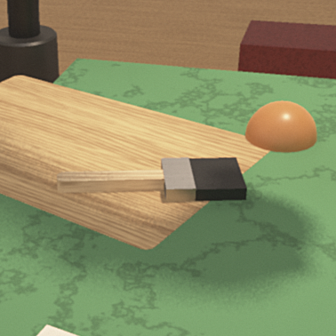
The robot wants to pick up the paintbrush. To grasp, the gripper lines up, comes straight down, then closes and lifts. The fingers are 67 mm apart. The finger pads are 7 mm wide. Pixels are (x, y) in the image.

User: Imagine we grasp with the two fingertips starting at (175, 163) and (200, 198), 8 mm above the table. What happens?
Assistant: A finger hits the paintbrush on the way in.
